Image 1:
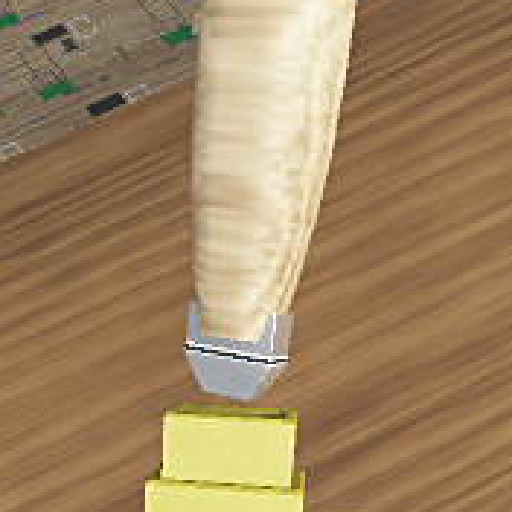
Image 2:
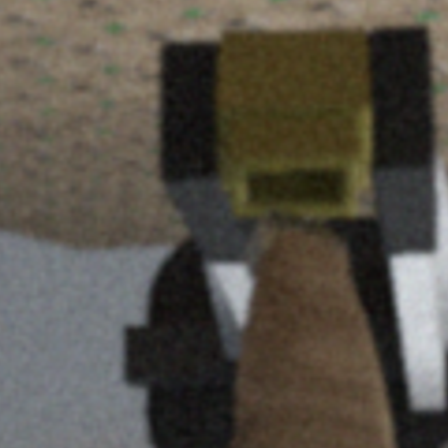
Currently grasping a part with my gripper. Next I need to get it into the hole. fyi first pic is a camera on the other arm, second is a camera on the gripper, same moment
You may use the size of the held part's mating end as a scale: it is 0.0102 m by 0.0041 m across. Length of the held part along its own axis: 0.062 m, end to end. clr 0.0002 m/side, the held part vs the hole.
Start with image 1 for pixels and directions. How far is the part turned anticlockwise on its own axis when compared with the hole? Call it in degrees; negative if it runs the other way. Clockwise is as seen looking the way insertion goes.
-24
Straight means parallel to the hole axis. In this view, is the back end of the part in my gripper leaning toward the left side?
No
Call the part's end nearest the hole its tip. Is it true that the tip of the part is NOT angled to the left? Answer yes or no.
no
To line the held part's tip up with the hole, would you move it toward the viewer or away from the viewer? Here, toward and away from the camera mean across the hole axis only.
Away
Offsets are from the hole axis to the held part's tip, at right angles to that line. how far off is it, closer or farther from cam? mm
closer, 2.9 mm
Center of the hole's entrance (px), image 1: [232, 410]
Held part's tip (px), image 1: [230, 395]
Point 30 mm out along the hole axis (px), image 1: [250, 115]
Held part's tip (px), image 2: [293, 223]
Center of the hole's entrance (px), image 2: [293, 189]
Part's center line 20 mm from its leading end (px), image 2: [305, 345]
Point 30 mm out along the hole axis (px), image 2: [292, 378]
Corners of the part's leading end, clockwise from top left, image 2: [273, 207], [321, 223], [312, 238], [265, 224]
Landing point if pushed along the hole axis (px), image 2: [293, 211]
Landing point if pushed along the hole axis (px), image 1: [229, 415]
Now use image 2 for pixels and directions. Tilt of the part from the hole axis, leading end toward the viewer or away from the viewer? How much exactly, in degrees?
0°
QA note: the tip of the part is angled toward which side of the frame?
Left
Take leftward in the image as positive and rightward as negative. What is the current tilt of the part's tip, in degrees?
4°
